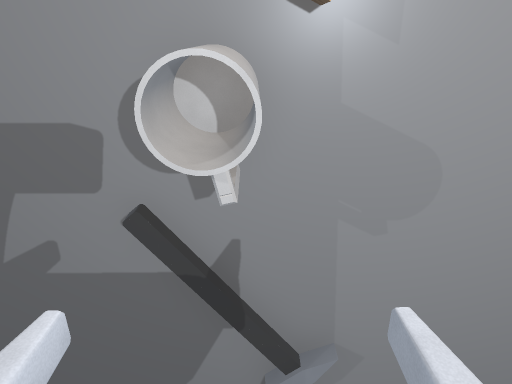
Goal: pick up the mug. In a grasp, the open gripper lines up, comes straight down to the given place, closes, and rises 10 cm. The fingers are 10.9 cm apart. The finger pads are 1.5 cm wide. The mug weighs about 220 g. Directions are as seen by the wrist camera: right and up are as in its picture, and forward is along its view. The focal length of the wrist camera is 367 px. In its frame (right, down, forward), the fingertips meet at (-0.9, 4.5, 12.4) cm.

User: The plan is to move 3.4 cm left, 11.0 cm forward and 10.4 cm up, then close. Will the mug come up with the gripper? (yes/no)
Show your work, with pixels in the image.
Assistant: Open fingertips: (102, 99) and (273, 98)
Their height above the table: 7.0 cm
Way in: clear.
The fingers overlap it by 2.9 cm from their tips.
Width at the pads: 7.1 cm
Once gripped, the pads press on it head-on.
Weight: about 220 g
Center of mass: (211, 109), 1.4 cm horizontally from the middle of where it's gripped
The pads can hold that.
Answer: yes

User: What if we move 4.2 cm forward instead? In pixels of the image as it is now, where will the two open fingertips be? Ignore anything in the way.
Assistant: (115, 292) and (356, 289)

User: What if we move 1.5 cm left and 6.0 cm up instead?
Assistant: (23, 148) and (345, 146)

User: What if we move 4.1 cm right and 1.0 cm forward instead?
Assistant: (194, 316) and (491, 313)

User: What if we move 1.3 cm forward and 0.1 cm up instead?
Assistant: (86, 310) and (376, 307)

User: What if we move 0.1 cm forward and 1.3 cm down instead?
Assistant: (69, 362) and (388, 359)

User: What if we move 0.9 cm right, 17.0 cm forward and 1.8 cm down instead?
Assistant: (187, 271) and (323, 269)
